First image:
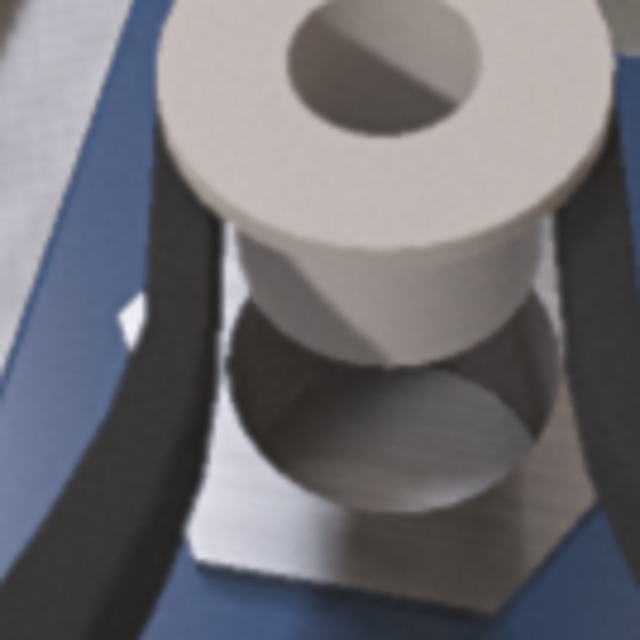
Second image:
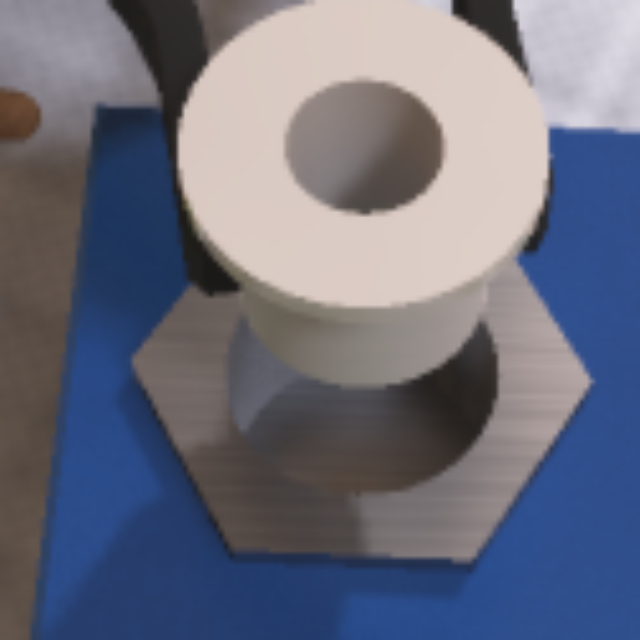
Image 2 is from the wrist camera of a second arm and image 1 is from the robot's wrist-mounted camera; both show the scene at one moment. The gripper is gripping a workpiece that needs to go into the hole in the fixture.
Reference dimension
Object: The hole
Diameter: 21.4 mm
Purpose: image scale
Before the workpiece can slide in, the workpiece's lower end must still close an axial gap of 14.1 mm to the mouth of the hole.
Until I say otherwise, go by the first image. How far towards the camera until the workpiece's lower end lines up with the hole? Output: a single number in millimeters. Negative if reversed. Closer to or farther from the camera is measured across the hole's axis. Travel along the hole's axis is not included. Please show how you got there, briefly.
The first image: bottom at (388, 232), hole at (392, 359)
The second image: bottom at (363, 276), hole at (362, 371)
Let g be the gap along the axis, d the offset away from the first image's camera, and s the offset to the right in the first image
s ≈ 0.0 mm
In the first image it looks 7.4 mm out along the axis: 0.52 g + 0.85 d = 7.4
In the second image it looks 6.8 mm out along the axis: 0.48 g - 0.86 d - 0.15 s = 6.8
Solving: g = 14.2 mm, d = 0.0 mm
=> 0.0
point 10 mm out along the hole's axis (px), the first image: (389, 271)
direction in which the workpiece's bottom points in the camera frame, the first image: [0.04, 0.70, 0.72]
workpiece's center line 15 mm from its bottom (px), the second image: (364, 157)
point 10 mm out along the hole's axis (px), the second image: (363, 305)
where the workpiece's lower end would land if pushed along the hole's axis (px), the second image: (362, 371)
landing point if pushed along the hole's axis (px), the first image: (392, 359)
